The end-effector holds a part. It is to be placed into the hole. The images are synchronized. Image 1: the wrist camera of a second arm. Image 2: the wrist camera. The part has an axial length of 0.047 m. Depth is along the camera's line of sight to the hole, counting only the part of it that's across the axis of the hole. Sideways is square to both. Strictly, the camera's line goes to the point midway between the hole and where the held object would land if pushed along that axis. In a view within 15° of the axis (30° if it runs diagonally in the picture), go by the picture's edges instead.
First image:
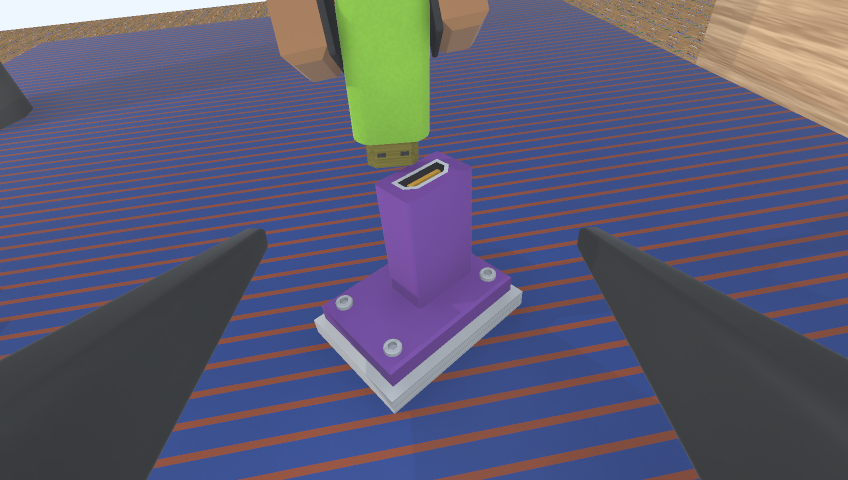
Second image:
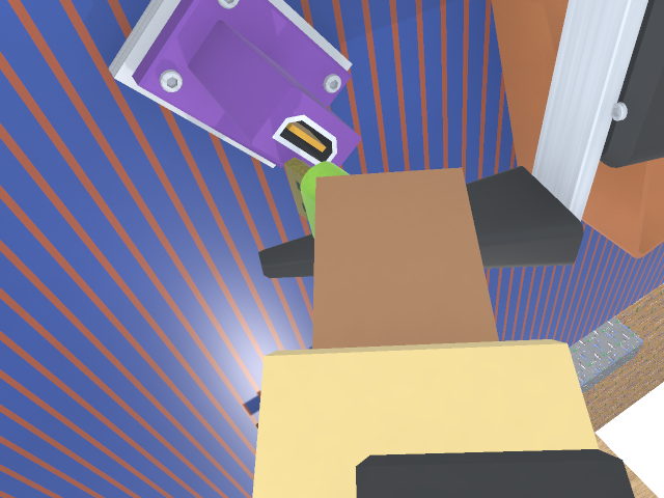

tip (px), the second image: [299, 183]
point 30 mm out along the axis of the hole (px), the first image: [414, 61]
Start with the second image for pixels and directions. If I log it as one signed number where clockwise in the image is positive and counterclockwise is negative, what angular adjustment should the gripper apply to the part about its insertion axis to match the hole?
-35°
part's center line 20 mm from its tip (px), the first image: [388, 95]
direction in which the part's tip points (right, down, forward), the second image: [-0.58, -0.50, 0.64]
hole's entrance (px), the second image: [309, 140]
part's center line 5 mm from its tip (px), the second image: [312, 193]
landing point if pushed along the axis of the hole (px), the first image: [394, 169]
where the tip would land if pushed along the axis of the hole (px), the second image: [294, 178]
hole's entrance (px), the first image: [423, 175]
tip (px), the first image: [393, 162]
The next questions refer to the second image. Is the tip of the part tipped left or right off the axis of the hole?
left
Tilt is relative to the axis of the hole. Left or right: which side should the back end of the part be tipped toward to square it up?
Left
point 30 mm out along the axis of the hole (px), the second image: [388, 220]
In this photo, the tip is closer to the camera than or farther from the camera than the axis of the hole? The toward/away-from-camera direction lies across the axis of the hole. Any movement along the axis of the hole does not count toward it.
farther
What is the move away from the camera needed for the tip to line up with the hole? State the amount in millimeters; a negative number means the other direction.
-5.0
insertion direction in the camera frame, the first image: [0.07, 0.76, 0.64]
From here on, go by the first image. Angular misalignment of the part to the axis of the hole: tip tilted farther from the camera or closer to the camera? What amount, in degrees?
7 degrees farther
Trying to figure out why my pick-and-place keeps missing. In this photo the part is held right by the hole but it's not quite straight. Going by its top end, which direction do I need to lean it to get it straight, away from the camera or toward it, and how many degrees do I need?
Away from the camera, 7°
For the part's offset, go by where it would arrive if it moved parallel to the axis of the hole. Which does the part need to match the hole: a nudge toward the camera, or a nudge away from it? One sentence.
It needs a nudge toward the camera.
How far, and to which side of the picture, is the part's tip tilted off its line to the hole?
3° to the left
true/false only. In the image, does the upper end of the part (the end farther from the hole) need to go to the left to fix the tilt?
true
